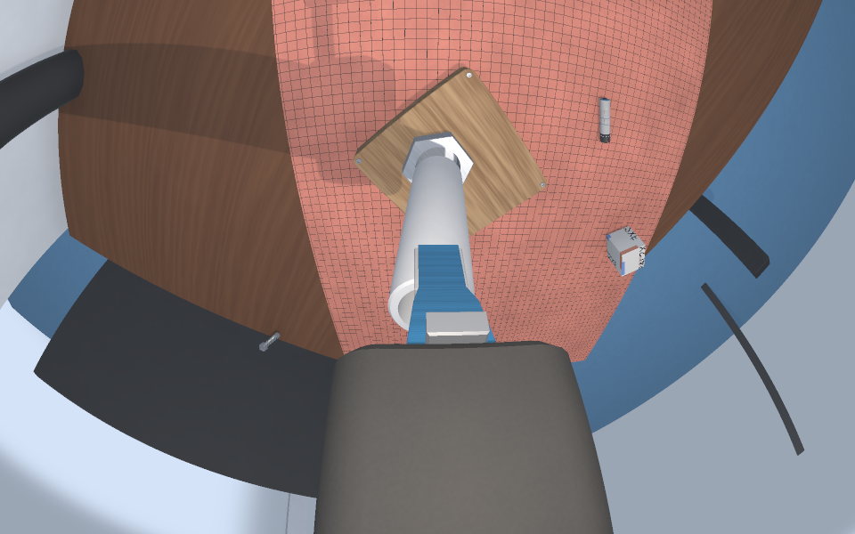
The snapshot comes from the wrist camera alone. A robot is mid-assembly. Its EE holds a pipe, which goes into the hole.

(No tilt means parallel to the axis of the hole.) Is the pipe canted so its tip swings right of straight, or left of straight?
Right

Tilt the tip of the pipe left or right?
Left

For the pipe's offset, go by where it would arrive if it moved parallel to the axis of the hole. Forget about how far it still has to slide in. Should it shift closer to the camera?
No

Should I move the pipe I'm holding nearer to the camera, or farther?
I should move it farther.

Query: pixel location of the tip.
(437, 178)

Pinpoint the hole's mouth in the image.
(438, 168)

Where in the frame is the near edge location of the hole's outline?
(433, 147)

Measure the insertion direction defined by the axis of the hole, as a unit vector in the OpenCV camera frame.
[-0.06, -0.64, 0.76]

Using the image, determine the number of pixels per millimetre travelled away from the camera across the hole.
1.1

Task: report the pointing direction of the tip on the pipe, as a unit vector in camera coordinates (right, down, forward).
[0.04, -0.64, 0.77]

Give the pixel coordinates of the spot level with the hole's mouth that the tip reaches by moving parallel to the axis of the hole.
(434, 166)

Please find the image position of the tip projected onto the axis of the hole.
(440, 180)
